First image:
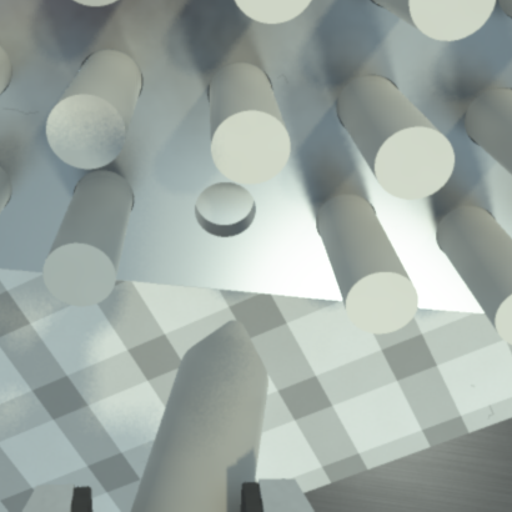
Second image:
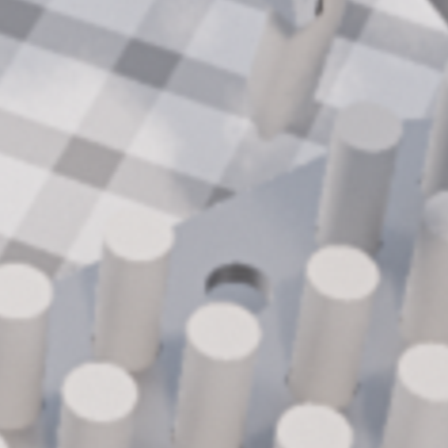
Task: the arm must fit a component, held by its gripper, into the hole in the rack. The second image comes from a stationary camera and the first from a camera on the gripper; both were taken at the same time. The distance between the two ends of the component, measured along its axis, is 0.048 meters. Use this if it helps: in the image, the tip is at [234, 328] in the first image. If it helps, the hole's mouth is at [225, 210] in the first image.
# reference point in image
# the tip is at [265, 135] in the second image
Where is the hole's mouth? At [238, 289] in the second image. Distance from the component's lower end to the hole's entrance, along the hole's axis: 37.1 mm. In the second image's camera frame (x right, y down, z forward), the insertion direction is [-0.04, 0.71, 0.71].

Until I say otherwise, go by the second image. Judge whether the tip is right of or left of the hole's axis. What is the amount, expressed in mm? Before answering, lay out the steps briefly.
Tip at [265, 135], hole at [238, 289]
Gap along the axis ≈ 37.1 mm
Pushed straight in, it lands at [241, 291]
Its miss has a component of 3.0 px right
Scale that way ≈ 6.07 px/mm
Offset = 3.0 / 6.07 = 0.5 mm
=> 0.5 mm right

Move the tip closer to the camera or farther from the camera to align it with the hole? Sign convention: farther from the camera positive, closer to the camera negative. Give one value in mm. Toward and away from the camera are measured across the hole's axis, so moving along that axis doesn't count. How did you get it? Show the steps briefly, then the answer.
The second image: tip at [265, 135], hole at [238, 289]
The first image: tip at [234, 328], hole at [225, 210]
Let g be the gap along the axis, d the offset away from the second image's camera, and s the offset to the right in the second image
s ≈ 0.5 mm
In the second image it looks 24.2 mm out along the axis: 0.66 g + 0.75 d = 24.2
In the first image it looks 0.1 mm across the axis (right is positive): -0.8 d - 0.6 s = 0.1
Solving: g = 37.2 mm, d = -0.5 mm
=> 0.5

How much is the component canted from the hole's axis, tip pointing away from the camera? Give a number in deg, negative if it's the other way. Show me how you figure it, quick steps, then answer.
If it were straight, the component would be seen about 44° from end-on
It's seen about 53° from end-on
Its back end leans 53 - 44 = 9° farther from the camera, so its tip points closer to the camera
=> -9

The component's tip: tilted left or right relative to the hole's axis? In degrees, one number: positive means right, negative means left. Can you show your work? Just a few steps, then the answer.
Tip at [265, 135]
20 mm back along its center line: [297, 36]
If it were straight, that would be at [279, 44]
The difference has a component of 17.1 px right
At about 6.58 px/mm, that's 17.1 / 6.58 = 2.6 mm
Its back end leans asin(2.6 / 20) = 7° that way, so its tip points left
=> -7
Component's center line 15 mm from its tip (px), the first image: [216, 406]
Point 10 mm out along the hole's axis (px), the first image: [227, 235]
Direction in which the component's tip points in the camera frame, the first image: [0.21, -0.33, 0.92]
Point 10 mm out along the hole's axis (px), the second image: [245, 248]
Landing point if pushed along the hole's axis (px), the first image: [225, 206]
